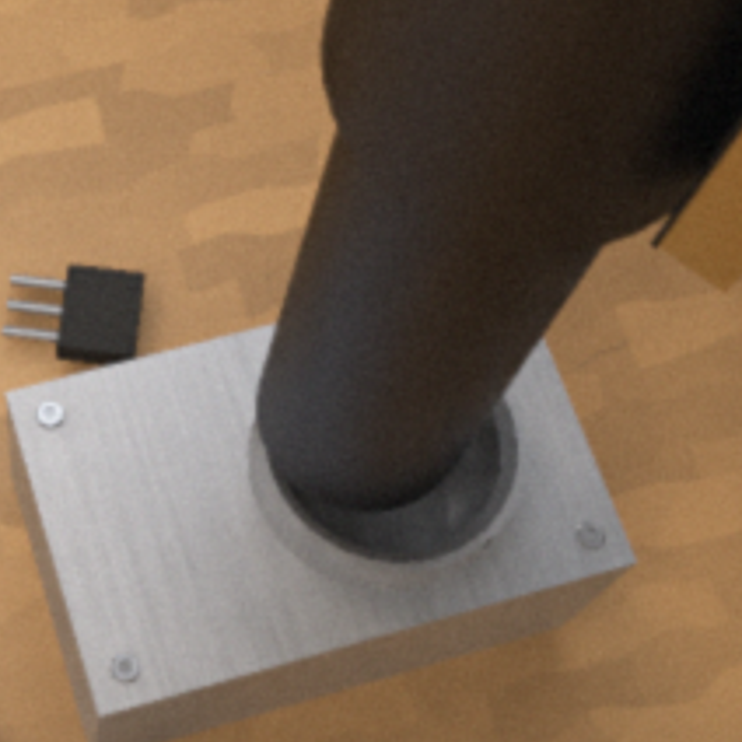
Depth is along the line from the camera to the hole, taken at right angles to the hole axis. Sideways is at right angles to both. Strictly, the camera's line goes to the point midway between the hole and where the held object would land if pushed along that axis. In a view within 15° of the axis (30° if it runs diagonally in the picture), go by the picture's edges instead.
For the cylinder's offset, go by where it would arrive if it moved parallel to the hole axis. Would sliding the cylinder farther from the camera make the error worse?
Yes
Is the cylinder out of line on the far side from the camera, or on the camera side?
On the far side from the camera, 1.1 mm.
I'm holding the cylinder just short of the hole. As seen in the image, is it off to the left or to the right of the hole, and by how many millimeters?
To the left, 5.8 mm
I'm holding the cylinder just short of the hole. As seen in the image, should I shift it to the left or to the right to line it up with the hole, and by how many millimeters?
To the right, 5.8 mm
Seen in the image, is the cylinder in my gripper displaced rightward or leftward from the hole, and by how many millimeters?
Leftward, 5.8 mm
